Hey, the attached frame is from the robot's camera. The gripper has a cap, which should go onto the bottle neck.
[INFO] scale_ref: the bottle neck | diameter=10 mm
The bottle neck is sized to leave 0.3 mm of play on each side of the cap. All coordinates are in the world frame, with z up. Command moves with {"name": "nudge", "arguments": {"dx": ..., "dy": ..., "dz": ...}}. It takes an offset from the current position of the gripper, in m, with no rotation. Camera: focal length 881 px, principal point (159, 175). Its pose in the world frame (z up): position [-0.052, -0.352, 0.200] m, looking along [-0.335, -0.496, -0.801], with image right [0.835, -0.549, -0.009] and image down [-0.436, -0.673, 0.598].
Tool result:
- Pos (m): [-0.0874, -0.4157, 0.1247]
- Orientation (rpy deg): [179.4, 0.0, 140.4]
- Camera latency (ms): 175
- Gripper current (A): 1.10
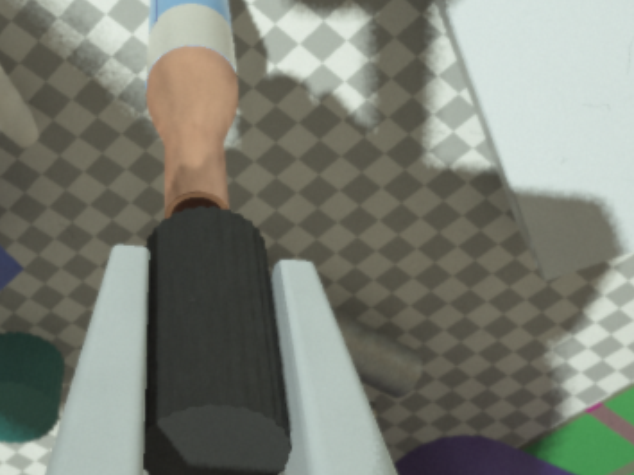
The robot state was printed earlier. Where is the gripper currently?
[-0.0874, -0.4157, 0.1247]
